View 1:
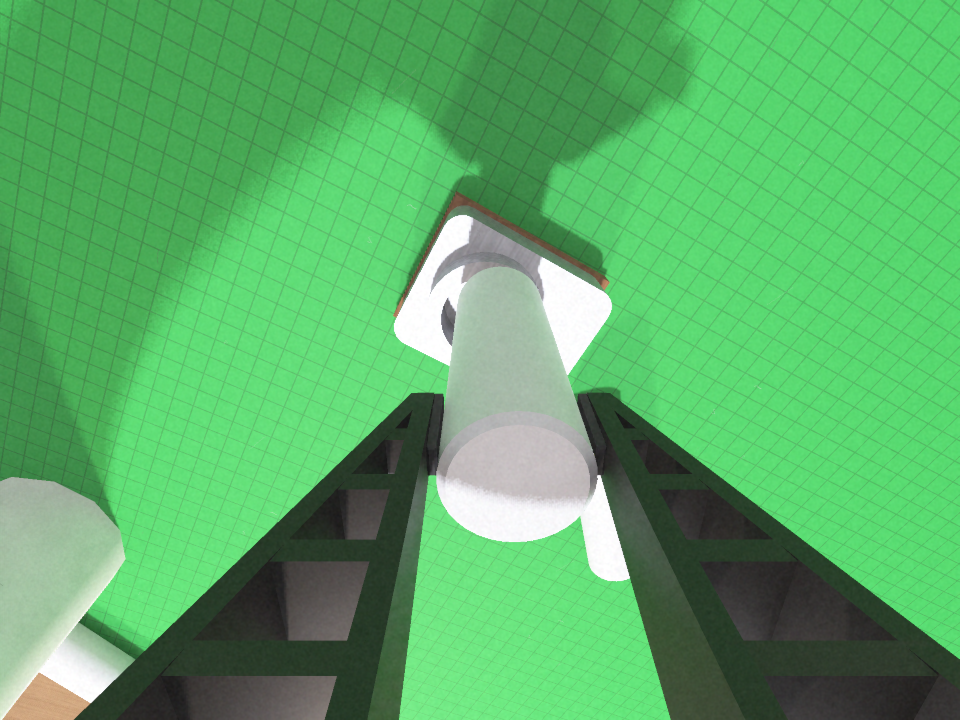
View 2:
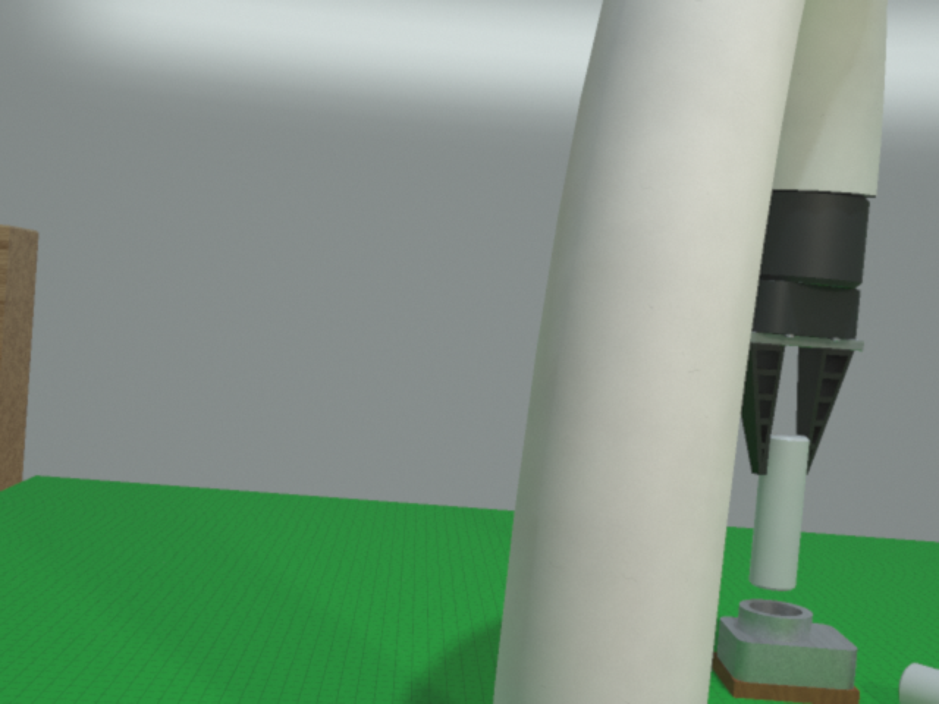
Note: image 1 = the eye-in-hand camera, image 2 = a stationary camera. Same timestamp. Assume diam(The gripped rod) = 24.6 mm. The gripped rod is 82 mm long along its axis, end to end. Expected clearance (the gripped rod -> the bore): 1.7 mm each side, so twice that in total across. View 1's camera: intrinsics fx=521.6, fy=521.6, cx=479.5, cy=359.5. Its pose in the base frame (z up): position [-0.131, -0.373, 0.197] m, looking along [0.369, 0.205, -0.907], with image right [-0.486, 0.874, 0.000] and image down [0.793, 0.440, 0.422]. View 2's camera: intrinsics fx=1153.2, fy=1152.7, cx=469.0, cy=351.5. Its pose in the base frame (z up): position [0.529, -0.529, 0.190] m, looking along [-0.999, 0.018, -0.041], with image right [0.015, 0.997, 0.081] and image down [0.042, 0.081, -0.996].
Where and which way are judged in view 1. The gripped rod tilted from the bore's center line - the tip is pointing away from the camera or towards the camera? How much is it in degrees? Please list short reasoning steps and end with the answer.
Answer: If it were straight, the gripped rod would be seen about 19° from end-on
It's seen about 19° from end-on
Its rear end leans 19 - 19 = 0°
=> 0 degrees
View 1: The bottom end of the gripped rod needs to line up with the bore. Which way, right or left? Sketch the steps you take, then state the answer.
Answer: Tip at x=499, y=306, bore at x=484, y=320
Gap along the axis ≈ 10.2 mm
Pushed straight in, it lands at x=498, y=295
Its miss has a component of 14.7 px right
Scale that way ≈ 3.18 px/mm
Offset = 14.7 / 3.18 = 4.6 mm
=> Left
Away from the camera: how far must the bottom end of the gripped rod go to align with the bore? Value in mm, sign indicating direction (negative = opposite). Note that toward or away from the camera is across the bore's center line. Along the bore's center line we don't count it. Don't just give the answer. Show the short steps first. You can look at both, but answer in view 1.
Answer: View 1: tip at x=499, y=306, bore at x=484, y=320
View 2: tip at x=771, y=585, bore at x=775, y=608
Let g be the gap along the axis, d the offset away from view 1's camera, and s the offset to the right in view 1
s ≈ 4.6 mm
In view 1 it looks -4.1 mm out along the axis: 0.35 g + 0.94 d - 0.04 s = -4.1
In view 2 it looks 11.9 mm out along the axis: 0.97 g - 0.15 d + 0.17 s = 11.9
Solving: g = 10.2 mm, d = -8.0 mm
=> 8.0
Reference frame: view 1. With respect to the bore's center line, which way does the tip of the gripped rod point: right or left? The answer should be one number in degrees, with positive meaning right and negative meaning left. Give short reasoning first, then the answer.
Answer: Tip at x=499, y=306
50 mm back along its center line: x=507, y=386
If it were straight, that would be at x=507, y=386
The difference has a component of 0.0 px left
At about 4.85 px/mm, that's 0.0 / 4.85 = 0.0 mm
Its rear end leans asin(0.0 / 50) = 0° that way
=> 0
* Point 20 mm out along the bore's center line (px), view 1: x=485, y=345
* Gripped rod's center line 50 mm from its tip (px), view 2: x=780, y=494
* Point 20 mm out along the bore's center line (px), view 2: x=779, y=571
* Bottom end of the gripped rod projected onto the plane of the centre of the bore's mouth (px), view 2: x=770, y=604
